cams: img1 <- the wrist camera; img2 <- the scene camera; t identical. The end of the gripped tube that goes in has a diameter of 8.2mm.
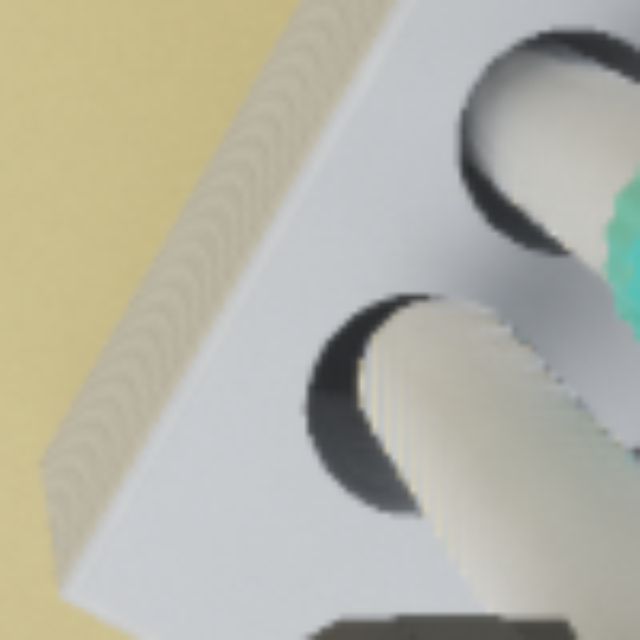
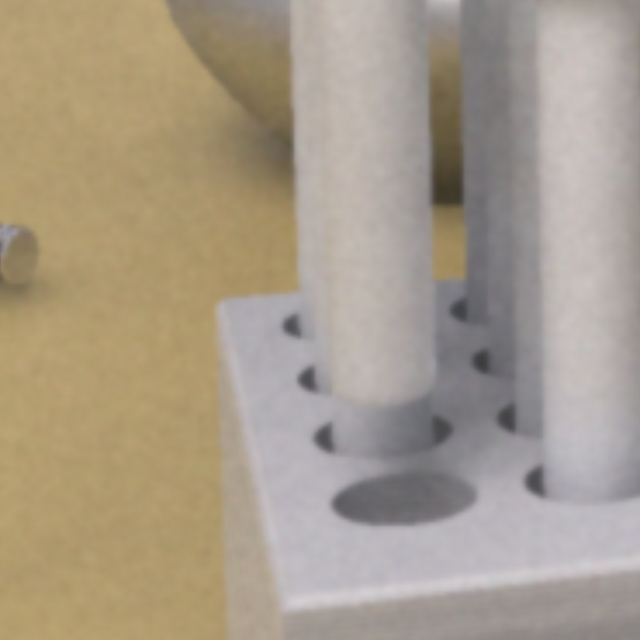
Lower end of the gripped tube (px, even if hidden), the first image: (442, 378)
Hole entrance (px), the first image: (418, 405)
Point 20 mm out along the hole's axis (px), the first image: (470, 479)
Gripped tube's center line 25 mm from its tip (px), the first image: (515, 474)
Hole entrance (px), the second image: (404, 498)
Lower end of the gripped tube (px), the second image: (382, 390)
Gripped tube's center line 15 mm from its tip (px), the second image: (378, 209)
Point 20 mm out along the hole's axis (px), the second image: (398, 258)
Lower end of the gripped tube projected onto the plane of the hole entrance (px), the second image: (385, 489)
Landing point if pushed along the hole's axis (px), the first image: (421, 351)
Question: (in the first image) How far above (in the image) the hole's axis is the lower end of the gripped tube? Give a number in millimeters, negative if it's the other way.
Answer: 2.7
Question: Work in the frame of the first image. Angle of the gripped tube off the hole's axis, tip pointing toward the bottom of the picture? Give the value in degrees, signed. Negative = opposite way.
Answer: 0
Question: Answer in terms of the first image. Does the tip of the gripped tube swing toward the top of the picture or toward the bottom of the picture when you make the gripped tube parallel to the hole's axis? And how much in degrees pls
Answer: 0°
